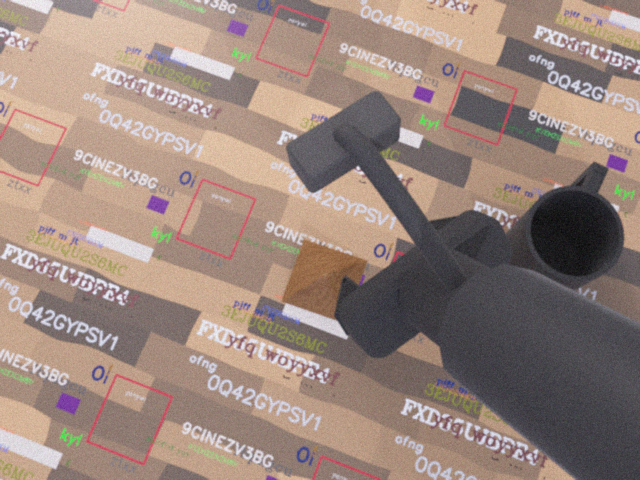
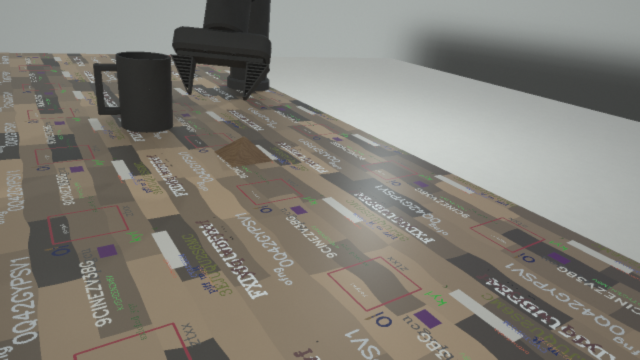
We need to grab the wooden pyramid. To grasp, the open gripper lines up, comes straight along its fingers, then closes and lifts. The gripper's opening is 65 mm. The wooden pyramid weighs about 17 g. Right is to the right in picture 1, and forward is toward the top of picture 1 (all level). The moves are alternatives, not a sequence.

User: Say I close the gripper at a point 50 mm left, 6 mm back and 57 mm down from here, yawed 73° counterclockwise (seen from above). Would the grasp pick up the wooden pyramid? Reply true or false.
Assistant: false

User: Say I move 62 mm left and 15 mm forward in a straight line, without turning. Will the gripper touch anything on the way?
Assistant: No.

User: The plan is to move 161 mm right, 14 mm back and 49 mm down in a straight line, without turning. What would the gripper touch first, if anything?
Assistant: The mug

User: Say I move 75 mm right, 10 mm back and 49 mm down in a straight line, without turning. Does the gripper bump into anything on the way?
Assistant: Yes
